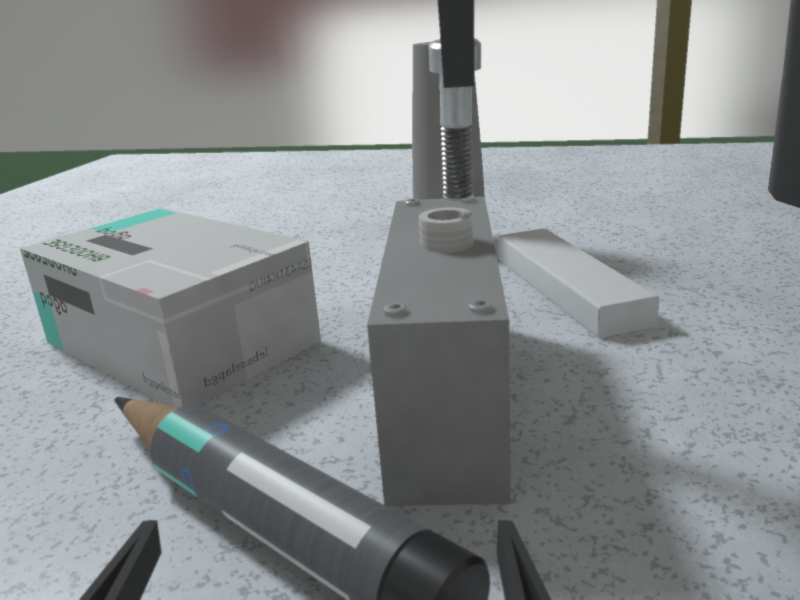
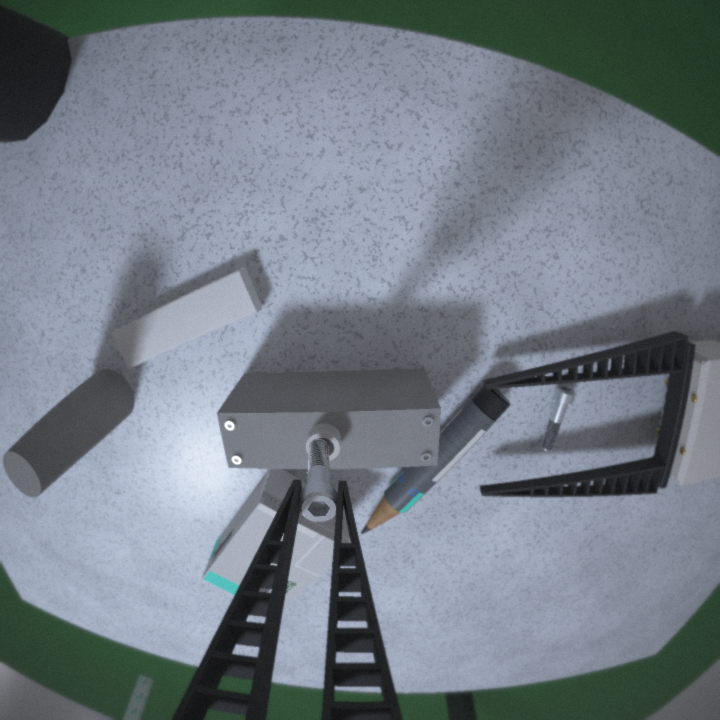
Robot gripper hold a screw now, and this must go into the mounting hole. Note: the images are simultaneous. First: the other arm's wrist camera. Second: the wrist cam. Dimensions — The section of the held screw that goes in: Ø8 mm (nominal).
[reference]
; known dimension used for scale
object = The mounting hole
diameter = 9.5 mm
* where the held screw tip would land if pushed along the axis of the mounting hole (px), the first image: [458, 213]
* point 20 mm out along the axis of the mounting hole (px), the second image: [318, 476]
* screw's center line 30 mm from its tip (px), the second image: [318, 492]
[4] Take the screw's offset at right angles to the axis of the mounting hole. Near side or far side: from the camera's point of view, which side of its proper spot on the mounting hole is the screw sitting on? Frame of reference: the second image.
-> Near side
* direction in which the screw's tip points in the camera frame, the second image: [-0.09, -0.32, 0.94]
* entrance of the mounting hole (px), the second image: [322, 447]
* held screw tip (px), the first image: [457, 196]
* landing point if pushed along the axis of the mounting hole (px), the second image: [319, 440]
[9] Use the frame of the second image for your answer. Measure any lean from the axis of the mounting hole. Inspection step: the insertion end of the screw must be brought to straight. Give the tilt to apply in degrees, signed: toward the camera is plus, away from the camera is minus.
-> 2.0°
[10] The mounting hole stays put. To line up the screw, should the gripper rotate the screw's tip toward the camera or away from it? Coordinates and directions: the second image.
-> Rotate the tip 2.0° toward the camera.
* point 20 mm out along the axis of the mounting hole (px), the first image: [442, 137]
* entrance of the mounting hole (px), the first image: [445, 214]
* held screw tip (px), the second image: [318, 446]
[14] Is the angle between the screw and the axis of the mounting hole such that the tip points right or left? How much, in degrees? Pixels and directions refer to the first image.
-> left, 0.9°
